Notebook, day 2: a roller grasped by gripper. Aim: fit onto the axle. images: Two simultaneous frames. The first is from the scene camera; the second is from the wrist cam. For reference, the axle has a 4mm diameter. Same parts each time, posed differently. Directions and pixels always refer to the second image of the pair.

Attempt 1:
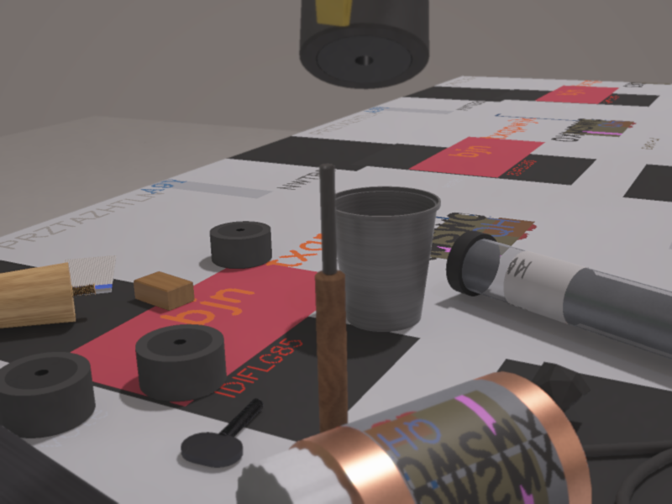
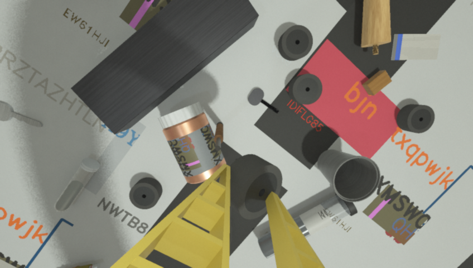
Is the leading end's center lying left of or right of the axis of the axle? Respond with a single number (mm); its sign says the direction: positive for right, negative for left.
15.5
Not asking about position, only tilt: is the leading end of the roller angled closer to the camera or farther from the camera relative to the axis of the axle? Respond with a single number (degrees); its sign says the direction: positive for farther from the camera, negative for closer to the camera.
-13
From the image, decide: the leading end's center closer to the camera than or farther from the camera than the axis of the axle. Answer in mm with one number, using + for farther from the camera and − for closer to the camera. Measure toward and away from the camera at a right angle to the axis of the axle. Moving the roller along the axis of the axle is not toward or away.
15.1
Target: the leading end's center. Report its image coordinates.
(243, 178)
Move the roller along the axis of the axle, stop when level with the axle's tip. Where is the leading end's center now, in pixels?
(240, 165)
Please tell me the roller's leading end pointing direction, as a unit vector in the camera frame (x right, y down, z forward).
[-0.60, -0.30, 0.74]

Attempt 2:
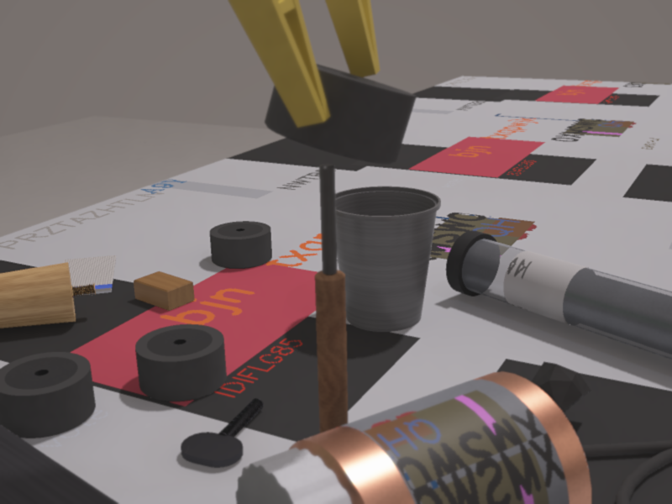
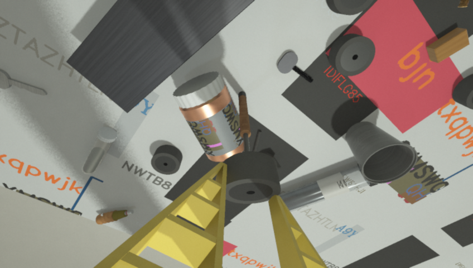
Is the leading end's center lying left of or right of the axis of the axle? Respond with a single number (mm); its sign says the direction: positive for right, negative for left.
0.5
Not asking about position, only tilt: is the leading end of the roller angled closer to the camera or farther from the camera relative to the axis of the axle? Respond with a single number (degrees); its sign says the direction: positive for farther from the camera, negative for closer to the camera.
-18
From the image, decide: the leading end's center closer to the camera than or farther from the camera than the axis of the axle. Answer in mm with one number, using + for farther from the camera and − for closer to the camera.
1.1
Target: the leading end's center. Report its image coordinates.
(248, 166)
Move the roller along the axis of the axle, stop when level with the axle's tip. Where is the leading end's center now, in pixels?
(248, 160)
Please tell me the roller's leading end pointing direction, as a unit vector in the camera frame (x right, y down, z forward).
[-0.02, -0.78, 0.63]

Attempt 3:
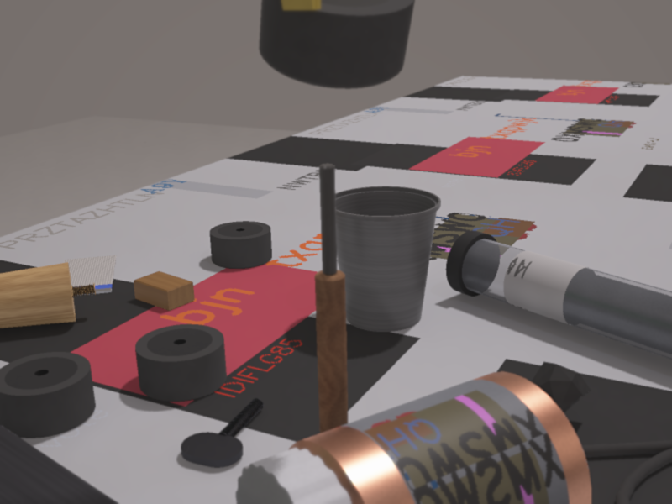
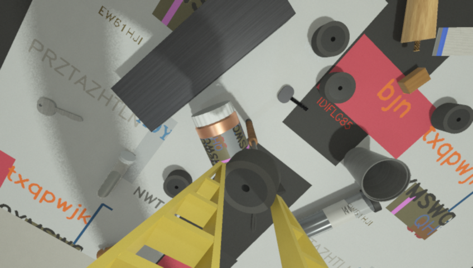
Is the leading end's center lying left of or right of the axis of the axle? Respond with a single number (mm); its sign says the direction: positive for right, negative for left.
-4.1
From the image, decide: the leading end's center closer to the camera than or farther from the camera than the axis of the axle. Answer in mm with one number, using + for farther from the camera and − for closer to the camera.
0.3
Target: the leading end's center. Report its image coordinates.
(253, 173)
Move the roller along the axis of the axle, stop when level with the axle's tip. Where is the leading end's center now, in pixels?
(251, 156)
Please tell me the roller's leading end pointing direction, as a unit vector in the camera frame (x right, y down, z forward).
[0.35, -0.33, 0.88]

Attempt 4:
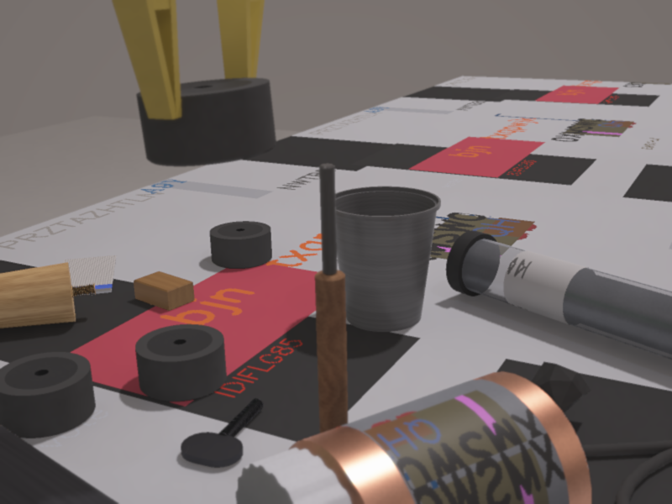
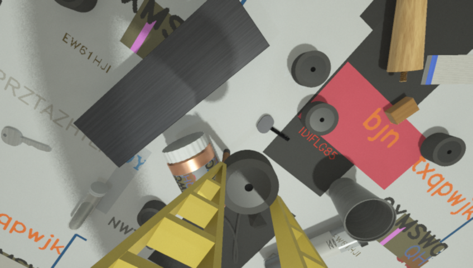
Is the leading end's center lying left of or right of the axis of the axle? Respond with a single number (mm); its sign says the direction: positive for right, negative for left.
17.3
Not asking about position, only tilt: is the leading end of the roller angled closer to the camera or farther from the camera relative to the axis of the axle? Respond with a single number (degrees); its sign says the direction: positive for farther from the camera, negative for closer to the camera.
3
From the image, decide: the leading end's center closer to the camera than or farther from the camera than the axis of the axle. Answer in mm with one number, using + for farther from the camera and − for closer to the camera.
-28.6
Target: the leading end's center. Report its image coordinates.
(246, 174)
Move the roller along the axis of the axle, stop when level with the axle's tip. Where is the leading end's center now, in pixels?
(246, 173)
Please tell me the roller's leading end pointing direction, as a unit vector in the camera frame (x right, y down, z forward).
[-0.03, -0.23, 0.97]

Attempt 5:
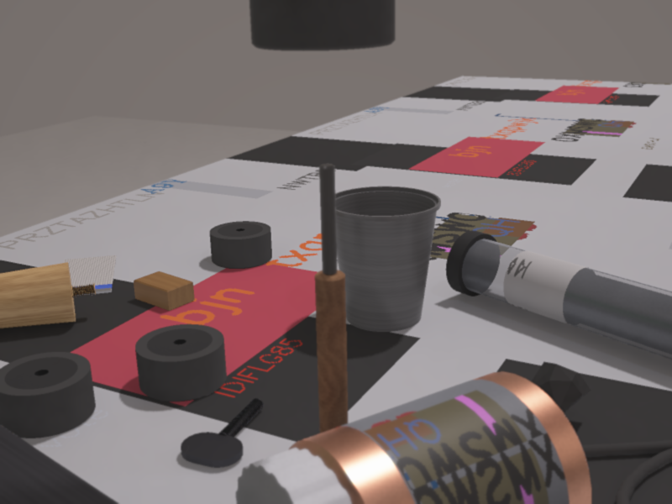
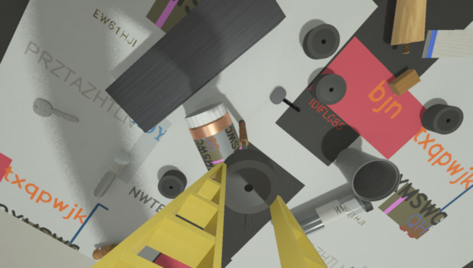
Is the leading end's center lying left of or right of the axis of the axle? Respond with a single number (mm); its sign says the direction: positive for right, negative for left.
0.0
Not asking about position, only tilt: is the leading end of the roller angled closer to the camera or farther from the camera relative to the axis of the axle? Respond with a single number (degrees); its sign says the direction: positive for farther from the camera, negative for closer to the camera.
0
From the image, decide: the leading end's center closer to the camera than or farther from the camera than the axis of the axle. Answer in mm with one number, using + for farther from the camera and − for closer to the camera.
0.0
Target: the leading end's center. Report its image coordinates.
(247, 173)
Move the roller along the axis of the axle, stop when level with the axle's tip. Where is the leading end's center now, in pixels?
(245, 155)
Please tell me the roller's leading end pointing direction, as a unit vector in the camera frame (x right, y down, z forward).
[0.00, -0.29, 0.96]

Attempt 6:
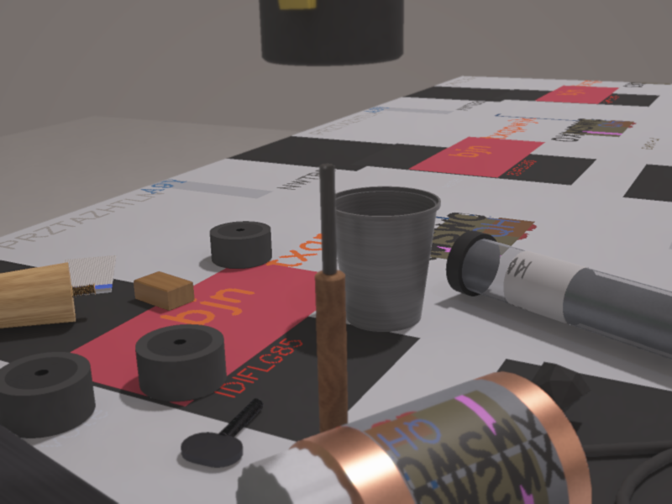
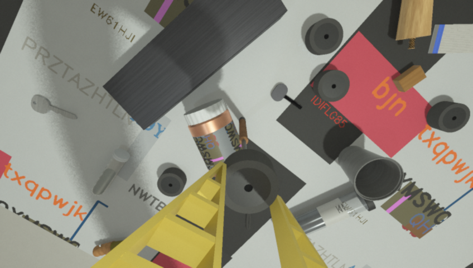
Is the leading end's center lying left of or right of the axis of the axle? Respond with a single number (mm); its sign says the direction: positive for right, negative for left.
1.0
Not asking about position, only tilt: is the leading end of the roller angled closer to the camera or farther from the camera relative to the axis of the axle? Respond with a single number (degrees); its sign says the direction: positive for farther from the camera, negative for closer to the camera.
0
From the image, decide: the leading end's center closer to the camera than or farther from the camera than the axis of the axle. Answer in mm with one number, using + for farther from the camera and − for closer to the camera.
2.5
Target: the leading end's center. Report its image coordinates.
(247, 173)
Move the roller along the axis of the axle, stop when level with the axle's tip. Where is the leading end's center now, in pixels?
(246, 156)
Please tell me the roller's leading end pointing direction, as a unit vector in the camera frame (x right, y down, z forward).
[0.02, -0.30, 0.95]
